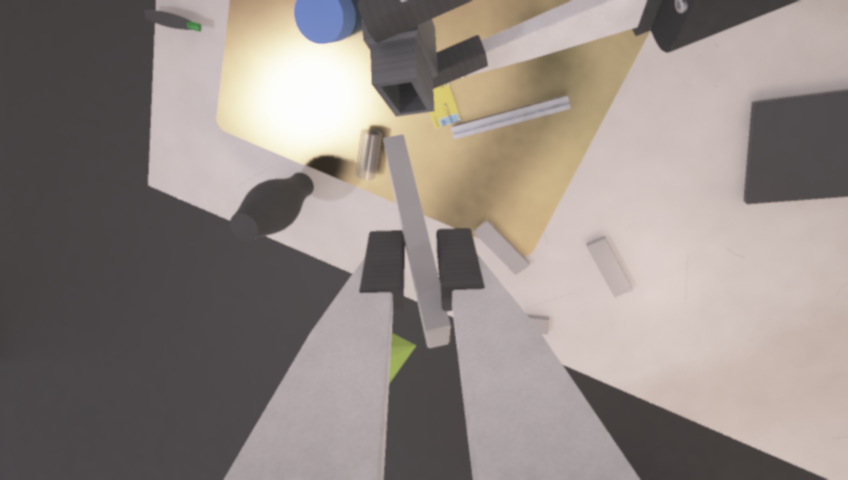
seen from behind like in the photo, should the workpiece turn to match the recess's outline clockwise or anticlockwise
anticlockwise

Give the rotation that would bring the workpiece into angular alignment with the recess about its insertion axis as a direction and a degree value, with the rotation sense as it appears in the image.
anticlockwise 14 deg

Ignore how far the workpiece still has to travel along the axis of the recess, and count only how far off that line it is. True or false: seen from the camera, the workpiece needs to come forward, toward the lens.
True

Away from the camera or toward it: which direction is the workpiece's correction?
Toward the camera.

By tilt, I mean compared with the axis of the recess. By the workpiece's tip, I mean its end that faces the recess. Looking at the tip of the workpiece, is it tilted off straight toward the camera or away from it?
Away

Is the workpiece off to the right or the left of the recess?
It's off to the left.

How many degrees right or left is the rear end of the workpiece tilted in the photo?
9° right.

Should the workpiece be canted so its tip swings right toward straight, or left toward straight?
Right
